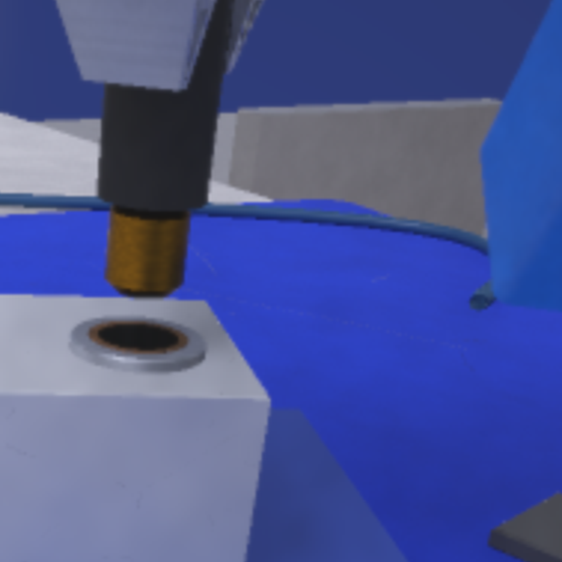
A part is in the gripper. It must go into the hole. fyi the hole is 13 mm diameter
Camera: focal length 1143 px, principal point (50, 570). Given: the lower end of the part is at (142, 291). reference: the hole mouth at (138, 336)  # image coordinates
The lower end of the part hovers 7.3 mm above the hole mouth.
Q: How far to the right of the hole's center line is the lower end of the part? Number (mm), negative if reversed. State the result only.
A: 0

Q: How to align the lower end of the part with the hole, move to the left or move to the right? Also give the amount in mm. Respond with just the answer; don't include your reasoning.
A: 0 mm
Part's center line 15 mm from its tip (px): (152, 191)
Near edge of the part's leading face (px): (141, 299)
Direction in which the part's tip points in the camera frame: [-0.06, 0.86, 0.50]
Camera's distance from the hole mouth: 18.5 cm
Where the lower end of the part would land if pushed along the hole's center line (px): (138, 336)
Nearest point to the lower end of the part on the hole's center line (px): (142, 291)
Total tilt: 0.0 deg
